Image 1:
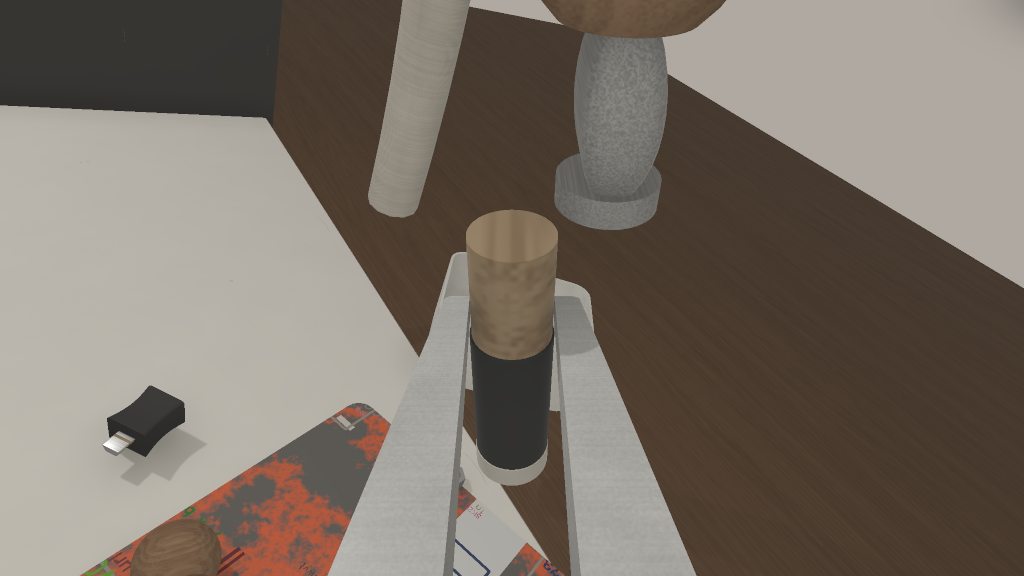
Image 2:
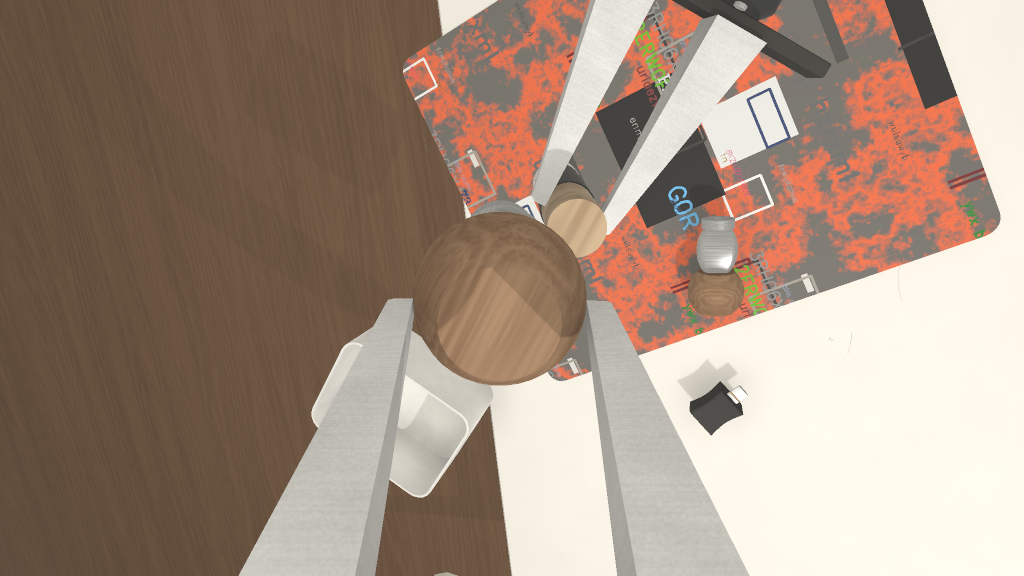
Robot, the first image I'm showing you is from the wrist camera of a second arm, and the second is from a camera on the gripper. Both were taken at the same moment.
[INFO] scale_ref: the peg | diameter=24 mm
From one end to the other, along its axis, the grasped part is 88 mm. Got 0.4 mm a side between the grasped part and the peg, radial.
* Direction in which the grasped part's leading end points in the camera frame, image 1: [0.00, 0.77, 0.64]
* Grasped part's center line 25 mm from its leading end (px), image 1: [615, 116]
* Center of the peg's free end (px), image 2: [577, 228]
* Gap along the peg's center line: 0.2 mm
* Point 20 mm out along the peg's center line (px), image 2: [583, 242]
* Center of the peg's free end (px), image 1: [511, 234]
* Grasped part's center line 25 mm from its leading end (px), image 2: [500, 254]
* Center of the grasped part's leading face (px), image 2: [500, 235]
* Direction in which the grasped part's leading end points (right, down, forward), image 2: [-0.01, -0.35, 0.94]

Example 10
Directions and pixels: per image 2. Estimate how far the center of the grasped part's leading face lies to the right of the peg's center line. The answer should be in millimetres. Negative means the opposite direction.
-30.1

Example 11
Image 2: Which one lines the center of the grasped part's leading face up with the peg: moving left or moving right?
Right
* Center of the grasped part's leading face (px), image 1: [605, 202]
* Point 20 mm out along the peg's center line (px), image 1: [511, 164]

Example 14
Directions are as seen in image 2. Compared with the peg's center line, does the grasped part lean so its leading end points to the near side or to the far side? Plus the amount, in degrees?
0.0°

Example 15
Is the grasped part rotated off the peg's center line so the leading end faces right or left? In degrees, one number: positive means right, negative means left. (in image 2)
0.0
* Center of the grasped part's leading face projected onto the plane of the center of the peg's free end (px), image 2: [500, 235]
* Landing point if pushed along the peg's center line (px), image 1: [604, 202]
